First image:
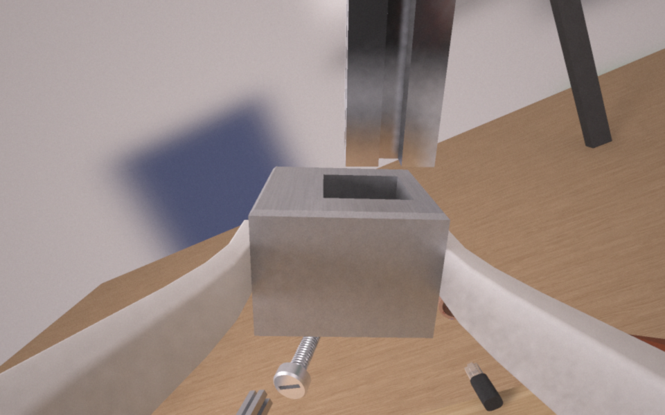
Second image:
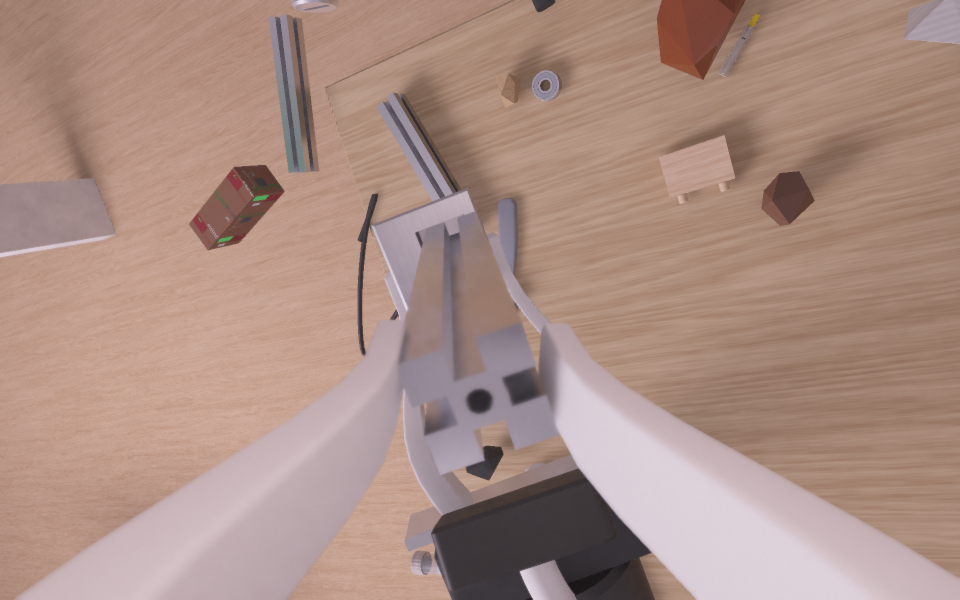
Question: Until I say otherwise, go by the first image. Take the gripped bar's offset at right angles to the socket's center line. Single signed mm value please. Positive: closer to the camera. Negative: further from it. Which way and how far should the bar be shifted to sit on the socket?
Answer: 1.0
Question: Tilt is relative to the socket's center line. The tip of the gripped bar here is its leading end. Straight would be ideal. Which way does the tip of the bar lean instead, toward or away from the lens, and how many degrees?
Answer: Away from the lens, 7°
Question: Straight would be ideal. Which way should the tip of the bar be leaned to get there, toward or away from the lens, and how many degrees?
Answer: Toward the lens, 7°
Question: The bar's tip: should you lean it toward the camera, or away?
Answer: toward
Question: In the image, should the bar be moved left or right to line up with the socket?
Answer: Left
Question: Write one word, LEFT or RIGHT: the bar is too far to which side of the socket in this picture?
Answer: RIGHT
